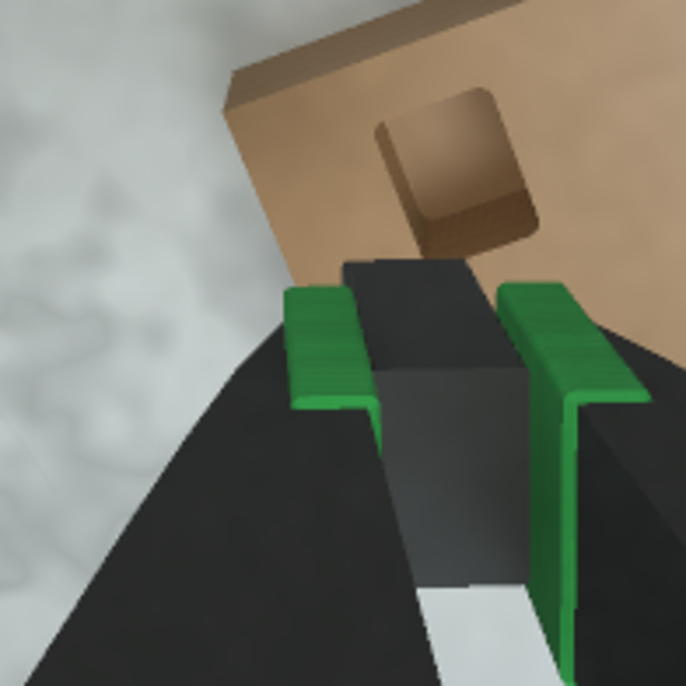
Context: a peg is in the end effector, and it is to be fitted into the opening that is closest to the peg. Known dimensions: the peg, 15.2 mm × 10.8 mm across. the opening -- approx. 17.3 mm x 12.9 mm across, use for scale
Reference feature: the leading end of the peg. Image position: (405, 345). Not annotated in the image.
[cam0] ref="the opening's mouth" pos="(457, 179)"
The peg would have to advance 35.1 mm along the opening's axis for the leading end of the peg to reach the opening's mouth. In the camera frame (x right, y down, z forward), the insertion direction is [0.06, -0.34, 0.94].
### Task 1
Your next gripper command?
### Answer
Tilt the peg's back end 5° left and 10° away from the camera, pivoting on its tip. Turn it 20° counterclockwise, as seen from its back end. Shift the peg 6.1 mm right and 2.2 mm toward the camera. Then guide it straight in.
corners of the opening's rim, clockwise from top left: (369, 125), (488, 83), (543, 232), (427, 271)
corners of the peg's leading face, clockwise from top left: (341, 260), (467, 257), (467, 429), (343, 432)
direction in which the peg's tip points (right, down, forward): [-0.01, -0.17, 0.99]
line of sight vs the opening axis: 20°
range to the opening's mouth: 18.5 cm
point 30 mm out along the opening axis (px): (472, 293)
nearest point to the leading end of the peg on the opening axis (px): (475, 316)
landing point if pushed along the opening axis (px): (400, 204)
